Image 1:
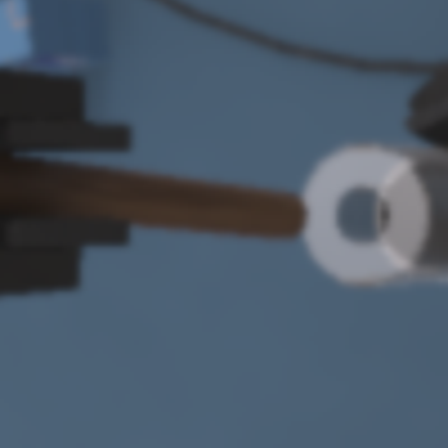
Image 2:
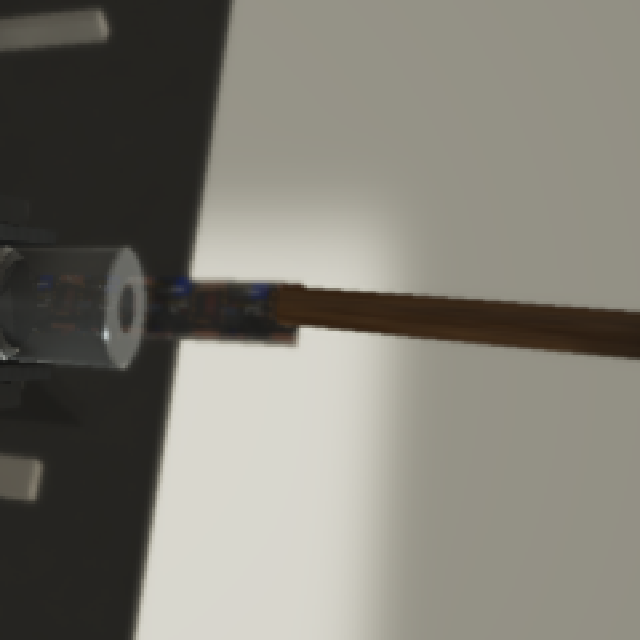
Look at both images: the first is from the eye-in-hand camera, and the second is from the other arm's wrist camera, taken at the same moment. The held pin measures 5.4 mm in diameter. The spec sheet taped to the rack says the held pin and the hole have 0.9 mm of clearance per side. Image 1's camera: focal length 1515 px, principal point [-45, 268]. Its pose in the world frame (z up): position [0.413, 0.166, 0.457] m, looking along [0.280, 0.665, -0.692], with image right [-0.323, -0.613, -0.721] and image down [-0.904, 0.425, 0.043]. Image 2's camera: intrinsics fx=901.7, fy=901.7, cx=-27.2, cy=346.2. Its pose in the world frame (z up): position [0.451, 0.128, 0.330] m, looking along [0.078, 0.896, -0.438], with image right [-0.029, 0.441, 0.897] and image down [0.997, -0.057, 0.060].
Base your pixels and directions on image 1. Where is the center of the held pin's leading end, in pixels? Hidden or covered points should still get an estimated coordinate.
[290, 216]
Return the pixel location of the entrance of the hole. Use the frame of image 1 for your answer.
[361, 215]
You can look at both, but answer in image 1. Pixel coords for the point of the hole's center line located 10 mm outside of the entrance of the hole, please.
[319, 215]
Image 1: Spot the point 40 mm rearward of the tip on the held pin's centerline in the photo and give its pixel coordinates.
[63, 190]
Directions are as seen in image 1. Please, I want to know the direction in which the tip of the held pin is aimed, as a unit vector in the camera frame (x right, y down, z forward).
[0.68, 0.04, 0.73]
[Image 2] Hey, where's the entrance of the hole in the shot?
[127, 308]
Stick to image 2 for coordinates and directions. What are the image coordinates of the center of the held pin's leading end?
[276, 304]
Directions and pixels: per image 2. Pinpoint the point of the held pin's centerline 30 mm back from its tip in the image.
[542, 327]
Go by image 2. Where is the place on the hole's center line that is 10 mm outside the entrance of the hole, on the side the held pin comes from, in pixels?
[195, 311]
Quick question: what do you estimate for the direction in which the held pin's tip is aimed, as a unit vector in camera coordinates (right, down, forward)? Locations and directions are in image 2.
[-0.86, -0.11, 0.51]
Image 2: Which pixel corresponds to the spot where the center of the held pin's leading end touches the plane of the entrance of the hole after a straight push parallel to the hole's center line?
[121, 298]
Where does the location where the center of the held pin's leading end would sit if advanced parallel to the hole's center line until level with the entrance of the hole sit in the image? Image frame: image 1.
[384, 216]
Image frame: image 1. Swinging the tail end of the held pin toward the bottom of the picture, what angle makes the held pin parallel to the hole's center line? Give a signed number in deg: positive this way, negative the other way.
4
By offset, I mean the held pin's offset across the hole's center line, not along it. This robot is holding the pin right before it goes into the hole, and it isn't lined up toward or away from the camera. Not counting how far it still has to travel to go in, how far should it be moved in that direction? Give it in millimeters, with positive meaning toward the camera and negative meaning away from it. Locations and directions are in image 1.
-3 mm
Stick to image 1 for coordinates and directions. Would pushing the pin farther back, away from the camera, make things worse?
No
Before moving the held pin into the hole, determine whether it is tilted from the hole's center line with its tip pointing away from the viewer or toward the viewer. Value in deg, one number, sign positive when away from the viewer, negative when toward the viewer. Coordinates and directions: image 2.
2
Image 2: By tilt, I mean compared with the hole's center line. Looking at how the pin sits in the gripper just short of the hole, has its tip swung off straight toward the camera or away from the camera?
Its tip has swung 2° away from the camera.
